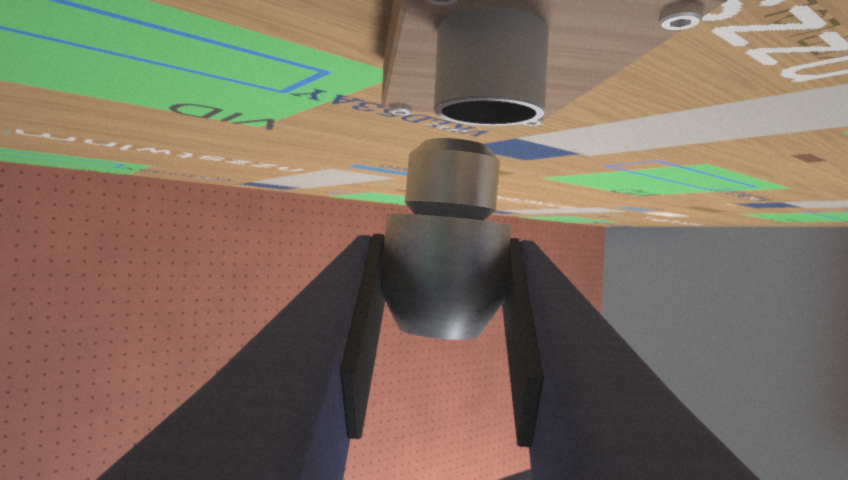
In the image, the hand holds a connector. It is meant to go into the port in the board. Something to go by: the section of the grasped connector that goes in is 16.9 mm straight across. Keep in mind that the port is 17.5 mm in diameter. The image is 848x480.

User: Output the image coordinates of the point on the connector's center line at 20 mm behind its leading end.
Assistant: (445,252)
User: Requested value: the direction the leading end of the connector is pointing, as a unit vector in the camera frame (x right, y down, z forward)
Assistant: [0.09, -1.00, 0.01]
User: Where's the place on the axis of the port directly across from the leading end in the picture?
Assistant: (486,146)
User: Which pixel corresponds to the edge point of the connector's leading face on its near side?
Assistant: (455,138)
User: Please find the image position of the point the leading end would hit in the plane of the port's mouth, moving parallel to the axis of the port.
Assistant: (457,111)
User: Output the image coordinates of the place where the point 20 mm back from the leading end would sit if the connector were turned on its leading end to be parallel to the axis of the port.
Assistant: (450,253)
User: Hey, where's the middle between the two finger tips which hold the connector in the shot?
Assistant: (444,266)
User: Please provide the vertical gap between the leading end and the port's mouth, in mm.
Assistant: 6.1
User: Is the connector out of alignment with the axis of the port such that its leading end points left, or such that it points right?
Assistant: Right
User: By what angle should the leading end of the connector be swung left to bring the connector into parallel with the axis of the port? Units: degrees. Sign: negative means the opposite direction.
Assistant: 2
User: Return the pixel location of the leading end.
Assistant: (455,144)
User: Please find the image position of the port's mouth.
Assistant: (488,113)
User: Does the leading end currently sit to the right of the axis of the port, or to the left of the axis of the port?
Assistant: Left
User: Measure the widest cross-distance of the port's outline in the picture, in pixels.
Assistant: 95
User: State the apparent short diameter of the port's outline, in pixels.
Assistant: 24
